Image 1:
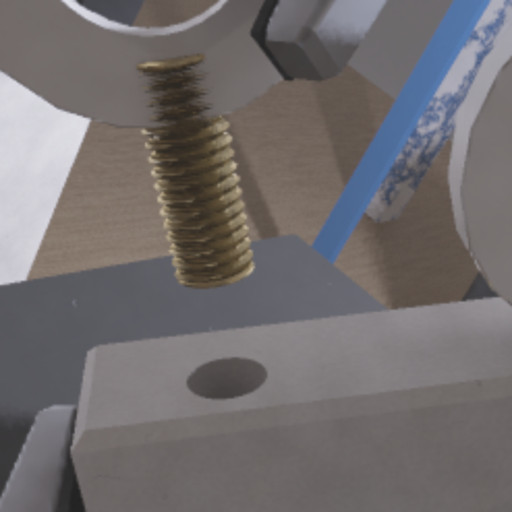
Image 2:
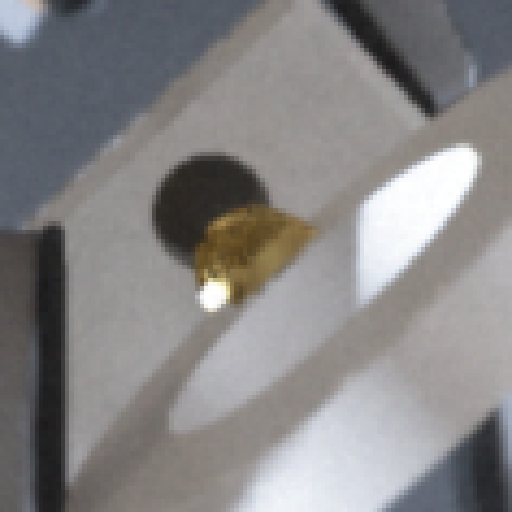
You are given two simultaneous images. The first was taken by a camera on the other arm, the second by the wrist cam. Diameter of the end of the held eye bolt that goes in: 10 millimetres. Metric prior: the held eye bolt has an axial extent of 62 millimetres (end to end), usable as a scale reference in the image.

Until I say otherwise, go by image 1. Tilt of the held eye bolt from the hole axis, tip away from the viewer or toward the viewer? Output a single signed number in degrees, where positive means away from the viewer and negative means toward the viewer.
-3

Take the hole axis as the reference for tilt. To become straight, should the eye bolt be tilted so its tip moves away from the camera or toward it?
It should be tilted so its tip moves away from the camera.

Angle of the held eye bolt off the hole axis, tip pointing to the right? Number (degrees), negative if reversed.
3

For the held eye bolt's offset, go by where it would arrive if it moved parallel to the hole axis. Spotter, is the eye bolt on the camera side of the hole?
No

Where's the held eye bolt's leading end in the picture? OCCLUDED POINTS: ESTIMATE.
(216, 273)

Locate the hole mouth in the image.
(227, 377)

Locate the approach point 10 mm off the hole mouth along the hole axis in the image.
(216, 307)

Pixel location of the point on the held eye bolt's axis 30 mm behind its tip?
(162, 15)

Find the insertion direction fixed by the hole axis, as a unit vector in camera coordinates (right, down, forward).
[0.06, 0.84, 0.55]

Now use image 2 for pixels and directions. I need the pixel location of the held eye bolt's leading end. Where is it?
(254, 267)

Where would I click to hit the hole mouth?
(211, 213)

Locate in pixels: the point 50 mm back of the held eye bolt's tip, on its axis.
(386, 346)

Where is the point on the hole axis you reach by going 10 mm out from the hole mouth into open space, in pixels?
(216, 220)

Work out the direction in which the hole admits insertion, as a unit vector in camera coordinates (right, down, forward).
[0.02, -0.08, 1.00]

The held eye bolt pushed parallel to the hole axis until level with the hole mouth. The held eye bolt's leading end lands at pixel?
(245, 255)

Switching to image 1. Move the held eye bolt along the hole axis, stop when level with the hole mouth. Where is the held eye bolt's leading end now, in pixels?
(228, 359)
